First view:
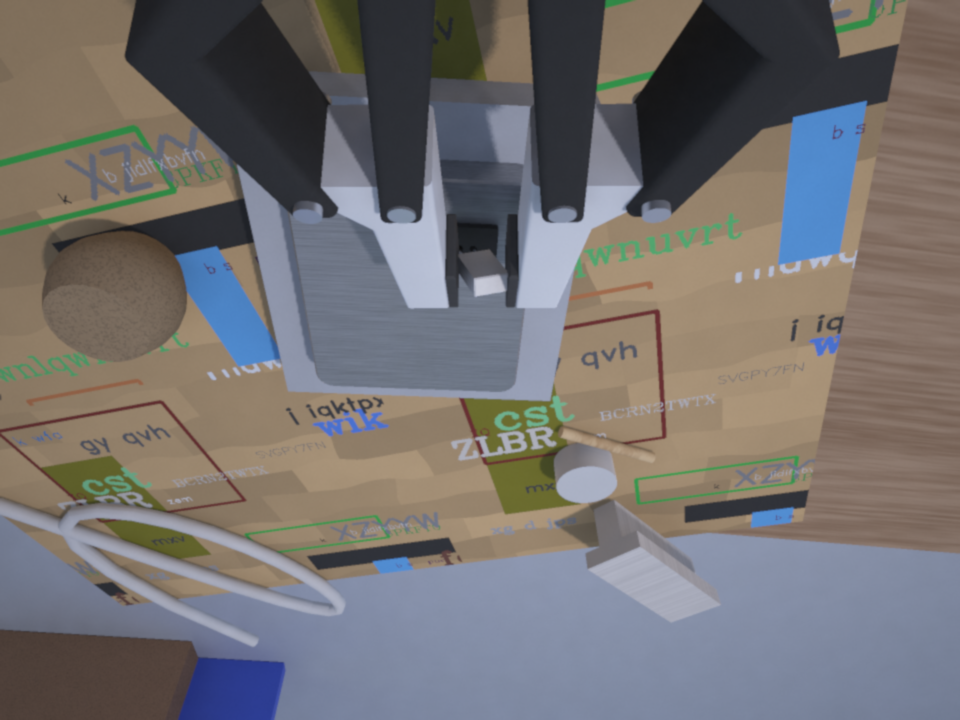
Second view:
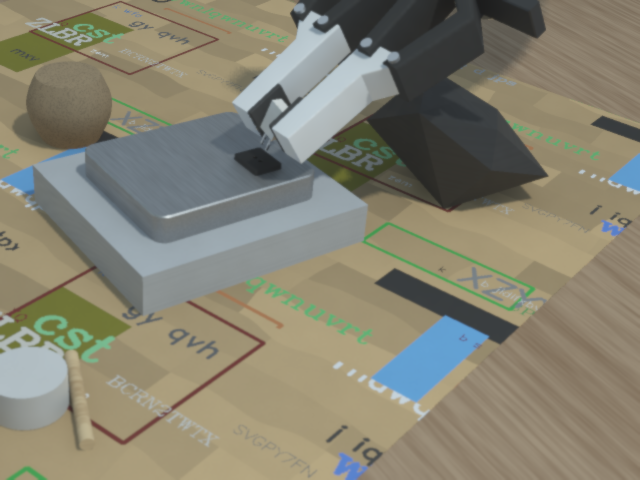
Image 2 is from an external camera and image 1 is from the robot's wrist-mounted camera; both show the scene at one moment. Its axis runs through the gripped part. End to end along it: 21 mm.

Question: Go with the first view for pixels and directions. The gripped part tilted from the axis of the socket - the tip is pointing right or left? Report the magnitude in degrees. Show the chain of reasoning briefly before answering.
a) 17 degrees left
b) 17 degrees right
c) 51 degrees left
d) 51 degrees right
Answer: Tip at (465,249)
20 mm back along its center line: (490,284)
If it were straight, that would be at (463,297)
The difference has a component of 26.4 px right
At about 4.49 px/mm, that's 26.4 / 4.49 = 5.9 mm
Its tail end leans asin(5.9 / 20) = 17° that way, so its tip points left
Answer: a
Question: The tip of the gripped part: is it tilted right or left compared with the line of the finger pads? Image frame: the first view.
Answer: left
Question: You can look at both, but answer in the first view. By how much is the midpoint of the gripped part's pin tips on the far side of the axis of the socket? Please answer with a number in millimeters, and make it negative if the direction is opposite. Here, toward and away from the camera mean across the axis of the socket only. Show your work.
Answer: The first view: tip at (465,249), socket at (466,249)
The second view: tip at (264,146), socket at (257,158)
Let g be the gap along the axis, d the offset away from the first view's camera, and s the offset to the right in the first view
s ≈ -0.1 mm
In the first view it looks 0.1 mm out along the axis: 0.52 g + 0.85 d = 0.1
In the second view it looks 5.1 mm out along the axis: 0.88 g - 0.28 d - 0.39 s = 5.1
Solving: g = 4.8 mm, d = -2.8 mm
Answer: -2.8
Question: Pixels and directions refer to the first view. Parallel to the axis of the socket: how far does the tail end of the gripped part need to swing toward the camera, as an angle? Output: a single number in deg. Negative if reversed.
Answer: -9
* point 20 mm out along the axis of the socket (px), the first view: (464,295)
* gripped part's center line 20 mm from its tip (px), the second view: (282,106)
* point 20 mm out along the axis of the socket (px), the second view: (260,112)
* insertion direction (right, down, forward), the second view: [-0.08, 0.84, 0.54]
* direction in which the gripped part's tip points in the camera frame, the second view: [-0.37, 0.70, 0.61]
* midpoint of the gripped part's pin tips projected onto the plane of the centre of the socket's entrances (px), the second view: (263,157)
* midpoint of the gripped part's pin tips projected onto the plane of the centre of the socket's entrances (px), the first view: (465,239)
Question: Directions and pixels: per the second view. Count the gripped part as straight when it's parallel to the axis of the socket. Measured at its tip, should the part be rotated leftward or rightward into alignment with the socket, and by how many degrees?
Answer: Rightward, 17°
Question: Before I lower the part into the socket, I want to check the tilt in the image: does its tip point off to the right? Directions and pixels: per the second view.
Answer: No
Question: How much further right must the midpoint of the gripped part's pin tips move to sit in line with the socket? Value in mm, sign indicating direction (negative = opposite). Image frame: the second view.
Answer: -2.2
